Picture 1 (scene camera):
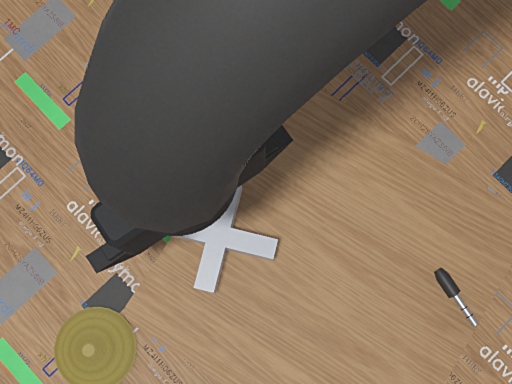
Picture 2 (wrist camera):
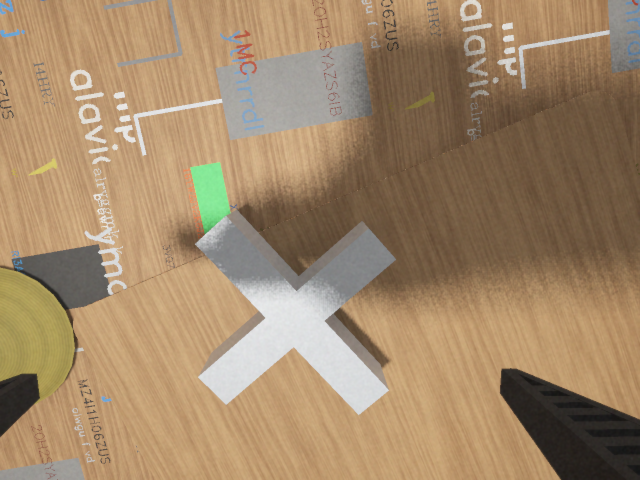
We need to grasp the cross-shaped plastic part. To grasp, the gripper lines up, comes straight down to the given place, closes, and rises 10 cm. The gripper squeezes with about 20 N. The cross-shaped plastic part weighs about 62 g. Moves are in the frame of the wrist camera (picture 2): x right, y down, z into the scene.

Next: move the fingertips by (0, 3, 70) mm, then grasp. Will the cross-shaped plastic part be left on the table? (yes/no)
yes
